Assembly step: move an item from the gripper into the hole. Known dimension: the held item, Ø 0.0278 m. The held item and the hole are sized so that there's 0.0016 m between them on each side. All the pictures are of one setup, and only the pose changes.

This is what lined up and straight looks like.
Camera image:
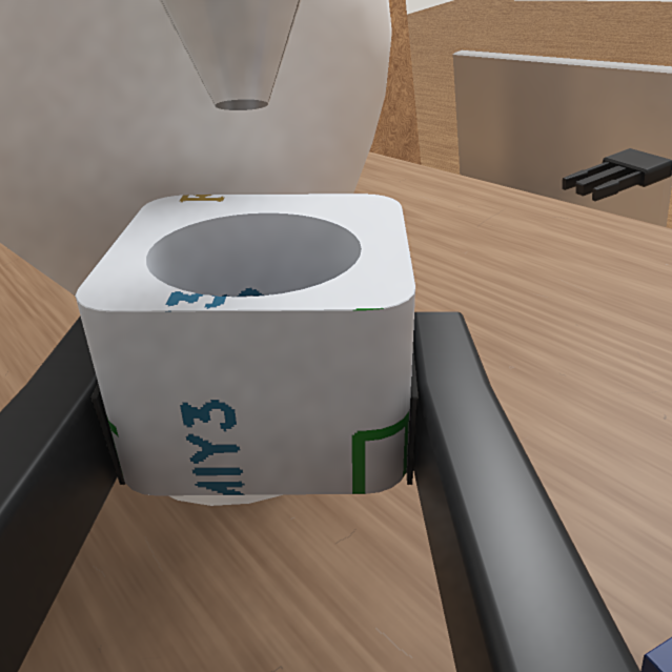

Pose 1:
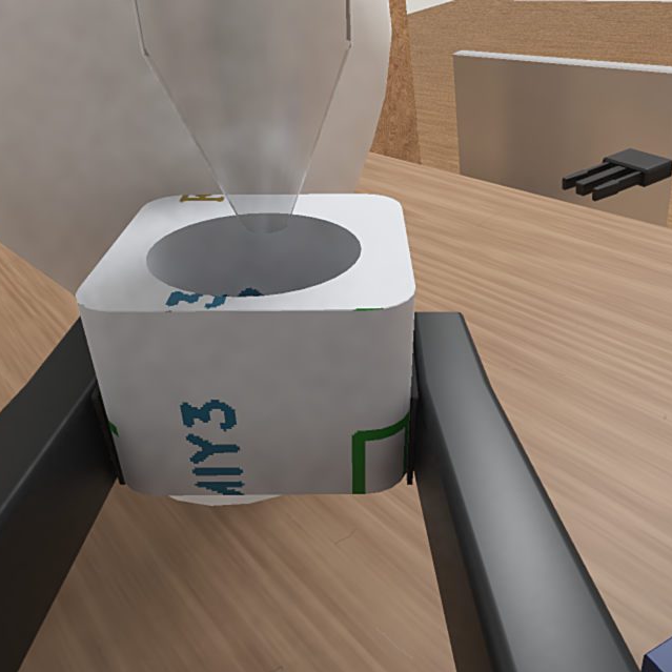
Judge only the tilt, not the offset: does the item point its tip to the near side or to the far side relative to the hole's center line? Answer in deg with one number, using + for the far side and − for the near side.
1
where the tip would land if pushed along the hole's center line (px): [266, 231]
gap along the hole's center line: 1.0 mm

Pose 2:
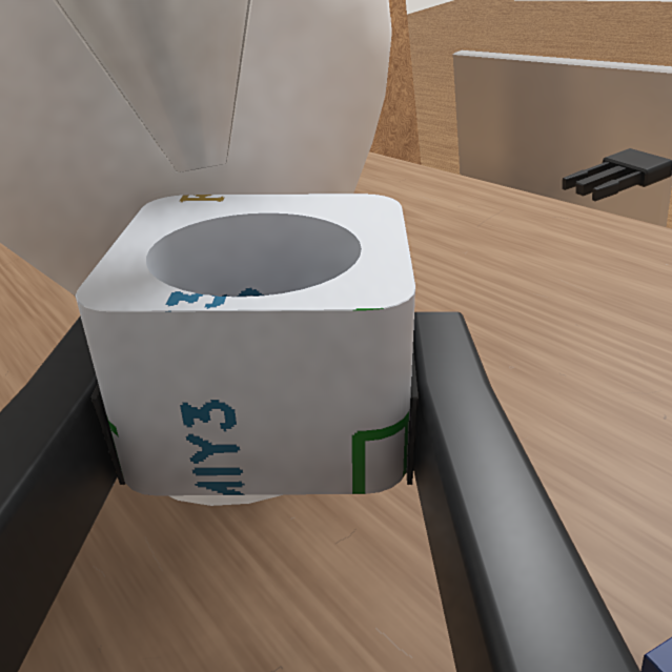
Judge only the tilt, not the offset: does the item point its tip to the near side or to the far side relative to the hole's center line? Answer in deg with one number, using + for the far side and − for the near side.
-15
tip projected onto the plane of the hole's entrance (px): [212, 246]
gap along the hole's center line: 11.5 mm

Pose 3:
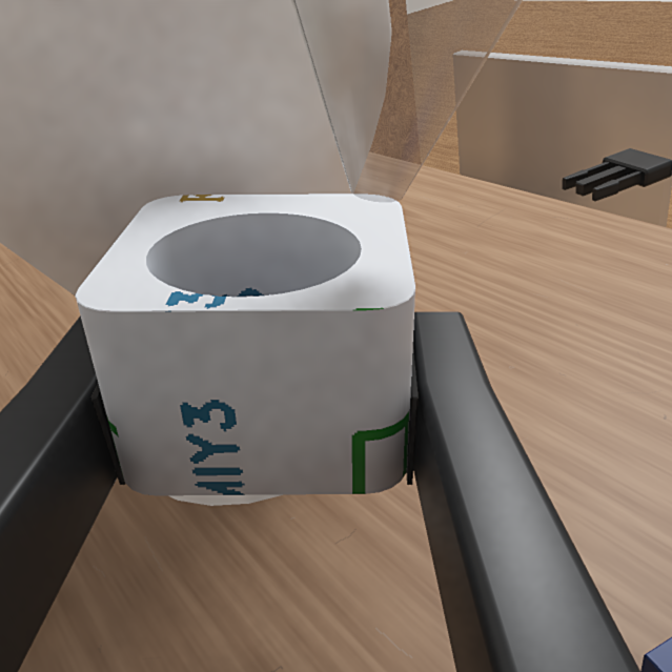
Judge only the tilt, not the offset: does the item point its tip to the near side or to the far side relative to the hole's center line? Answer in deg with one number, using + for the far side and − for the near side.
1
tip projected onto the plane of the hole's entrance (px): [376, 264]
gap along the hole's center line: 10.1 mm

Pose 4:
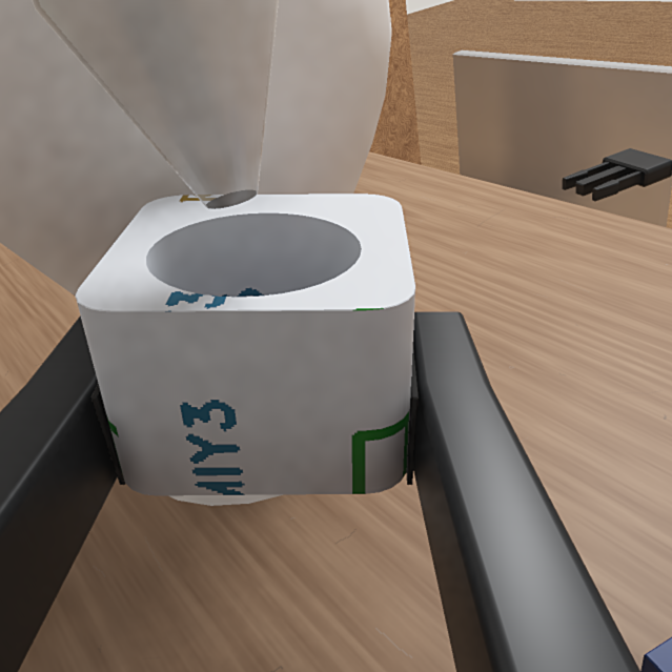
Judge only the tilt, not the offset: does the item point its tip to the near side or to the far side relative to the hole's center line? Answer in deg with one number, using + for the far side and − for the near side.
-4
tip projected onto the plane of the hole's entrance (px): [239, 268]
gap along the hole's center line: 9.7 mm
